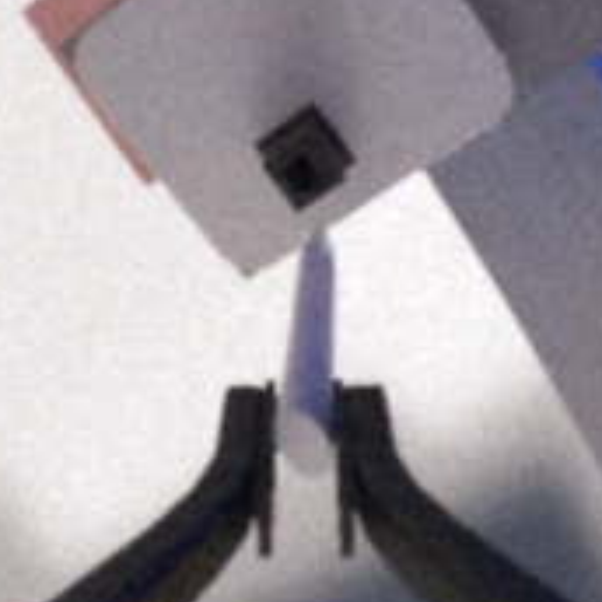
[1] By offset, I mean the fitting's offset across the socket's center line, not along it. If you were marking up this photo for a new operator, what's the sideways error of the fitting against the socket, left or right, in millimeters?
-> Right, 4 mm
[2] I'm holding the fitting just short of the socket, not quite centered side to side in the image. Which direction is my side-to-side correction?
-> Leftward.
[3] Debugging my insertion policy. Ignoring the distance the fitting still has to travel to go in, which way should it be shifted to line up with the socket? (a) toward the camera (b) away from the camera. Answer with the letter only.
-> a
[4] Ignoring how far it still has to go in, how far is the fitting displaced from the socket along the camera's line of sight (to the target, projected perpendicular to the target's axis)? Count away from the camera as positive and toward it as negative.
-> +13 mm
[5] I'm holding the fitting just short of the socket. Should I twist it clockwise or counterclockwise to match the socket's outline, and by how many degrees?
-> Counterclockwise, 11 degrees.
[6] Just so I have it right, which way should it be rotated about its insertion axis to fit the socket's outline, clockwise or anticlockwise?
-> Anticlockwise
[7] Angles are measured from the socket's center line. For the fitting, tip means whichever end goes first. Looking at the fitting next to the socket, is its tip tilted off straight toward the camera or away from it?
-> Its tip is tilted off toward the camera.
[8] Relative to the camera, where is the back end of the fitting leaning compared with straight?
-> Away from the camera
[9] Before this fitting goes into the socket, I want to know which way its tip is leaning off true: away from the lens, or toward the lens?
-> Toward the lens
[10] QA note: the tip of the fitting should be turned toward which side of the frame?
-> Left
